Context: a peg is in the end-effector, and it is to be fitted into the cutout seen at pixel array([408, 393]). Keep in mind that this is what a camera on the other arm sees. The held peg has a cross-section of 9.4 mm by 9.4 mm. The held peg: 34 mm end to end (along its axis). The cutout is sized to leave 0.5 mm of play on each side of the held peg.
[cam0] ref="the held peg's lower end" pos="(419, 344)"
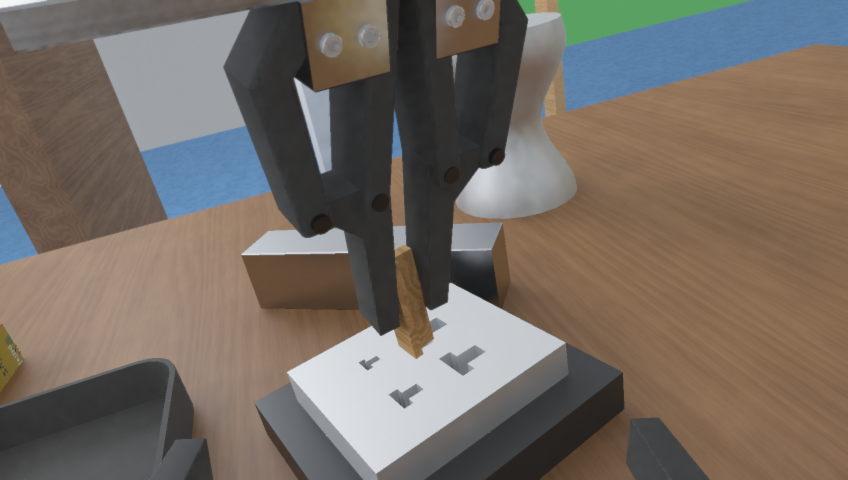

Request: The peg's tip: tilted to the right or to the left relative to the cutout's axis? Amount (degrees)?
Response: 2 degrees right
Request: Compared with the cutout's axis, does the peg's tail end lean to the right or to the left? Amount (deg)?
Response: 2 degrees left
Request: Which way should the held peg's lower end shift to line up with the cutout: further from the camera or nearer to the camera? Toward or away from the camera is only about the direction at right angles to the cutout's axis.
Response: further
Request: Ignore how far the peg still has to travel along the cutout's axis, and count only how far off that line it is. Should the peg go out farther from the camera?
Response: Yes
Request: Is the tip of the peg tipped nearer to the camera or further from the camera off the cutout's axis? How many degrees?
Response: 4 degrees further
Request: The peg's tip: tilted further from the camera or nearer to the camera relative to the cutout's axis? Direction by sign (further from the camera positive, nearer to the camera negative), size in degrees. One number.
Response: 4
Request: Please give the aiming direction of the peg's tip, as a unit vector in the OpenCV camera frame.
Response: [0.20, 0.85, 0.49]
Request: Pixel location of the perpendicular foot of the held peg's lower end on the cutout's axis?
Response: (391, 328)
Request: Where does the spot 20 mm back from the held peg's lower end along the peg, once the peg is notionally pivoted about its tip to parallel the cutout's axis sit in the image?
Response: (406, 290)
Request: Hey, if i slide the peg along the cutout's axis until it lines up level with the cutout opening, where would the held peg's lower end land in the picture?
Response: (435, 412)
